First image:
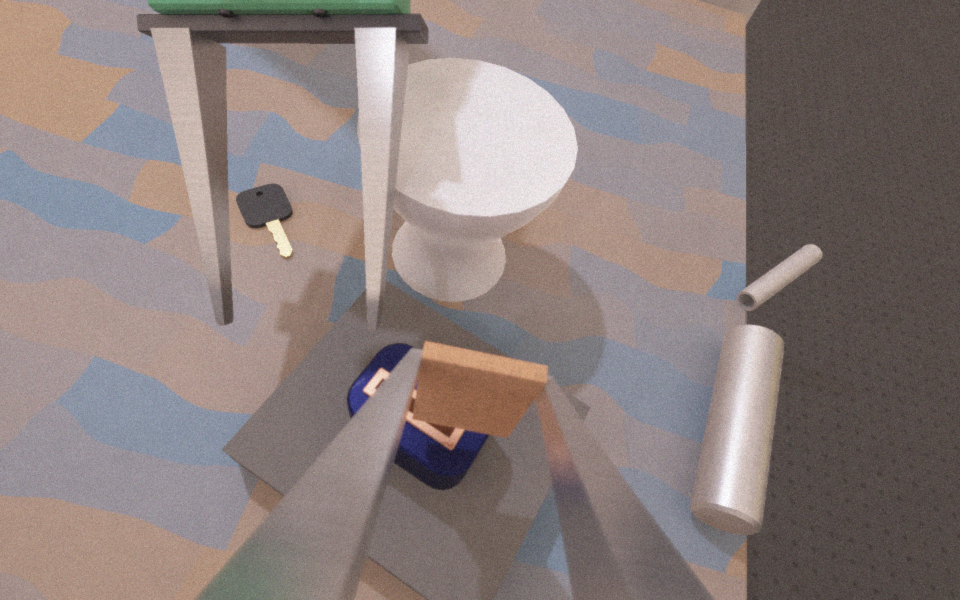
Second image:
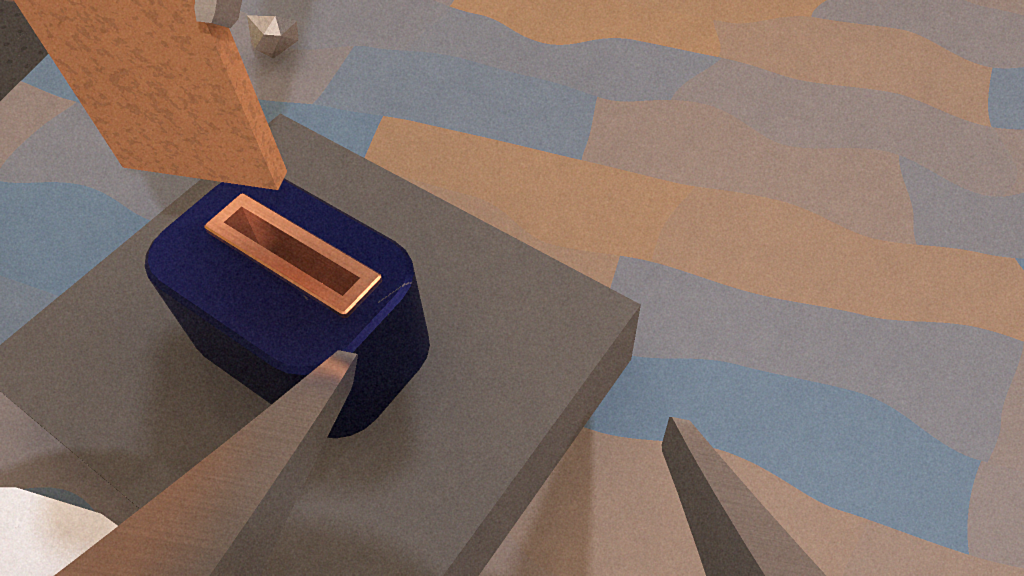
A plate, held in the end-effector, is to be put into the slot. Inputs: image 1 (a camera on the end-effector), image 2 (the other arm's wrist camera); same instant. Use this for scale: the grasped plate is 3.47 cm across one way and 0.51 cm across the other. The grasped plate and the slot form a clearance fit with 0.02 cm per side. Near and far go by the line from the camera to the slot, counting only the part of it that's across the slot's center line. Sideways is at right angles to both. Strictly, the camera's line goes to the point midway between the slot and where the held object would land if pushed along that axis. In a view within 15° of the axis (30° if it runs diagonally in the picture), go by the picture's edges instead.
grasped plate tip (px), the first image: (461, 422)
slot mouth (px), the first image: (415, 407)
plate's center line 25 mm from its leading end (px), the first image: (471, 397)
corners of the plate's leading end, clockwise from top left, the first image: (415, 406), (508, 424), (507, 438), (412, 419)
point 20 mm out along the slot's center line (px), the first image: (417, 389)
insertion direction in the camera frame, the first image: [-0.15, 0.50, 0.86]
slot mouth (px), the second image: (289, 249)
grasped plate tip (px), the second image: (204, 170)
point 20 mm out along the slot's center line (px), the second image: (263, 185)
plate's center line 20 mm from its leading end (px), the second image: (165, 97)
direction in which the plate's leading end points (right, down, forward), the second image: [0.05, 0.56, 0.83]
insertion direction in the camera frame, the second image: [0.03, 0.57, 0.82]
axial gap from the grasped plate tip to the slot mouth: 13.8 mm
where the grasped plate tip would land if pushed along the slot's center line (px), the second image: (226, 213)
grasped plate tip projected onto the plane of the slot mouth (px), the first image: (457, 432)
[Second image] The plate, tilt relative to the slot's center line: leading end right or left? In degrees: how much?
right, 1 degree
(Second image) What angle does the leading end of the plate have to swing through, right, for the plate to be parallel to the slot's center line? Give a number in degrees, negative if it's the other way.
-1
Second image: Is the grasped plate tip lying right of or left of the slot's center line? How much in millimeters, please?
left, 9.0 mm
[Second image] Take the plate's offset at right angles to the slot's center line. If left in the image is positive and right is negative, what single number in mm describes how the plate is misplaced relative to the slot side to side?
+9.0 mm
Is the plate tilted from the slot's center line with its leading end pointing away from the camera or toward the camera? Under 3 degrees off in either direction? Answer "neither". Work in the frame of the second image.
neither
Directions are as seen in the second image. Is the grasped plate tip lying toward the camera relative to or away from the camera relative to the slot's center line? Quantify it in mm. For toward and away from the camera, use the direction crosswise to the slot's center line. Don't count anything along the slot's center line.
away, 16.6 mm
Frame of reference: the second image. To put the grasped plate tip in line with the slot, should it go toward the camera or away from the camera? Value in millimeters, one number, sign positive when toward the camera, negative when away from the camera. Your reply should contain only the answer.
16.6
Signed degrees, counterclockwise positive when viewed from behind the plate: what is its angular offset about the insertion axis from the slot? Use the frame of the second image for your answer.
+23
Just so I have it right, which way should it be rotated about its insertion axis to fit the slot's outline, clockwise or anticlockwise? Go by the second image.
Clockwise
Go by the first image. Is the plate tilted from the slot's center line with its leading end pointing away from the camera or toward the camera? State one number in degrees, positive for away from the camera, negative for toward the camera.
-1
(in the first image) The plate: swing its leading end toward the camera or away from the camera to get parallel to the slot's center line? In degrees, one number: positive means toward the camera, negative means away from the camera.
-1
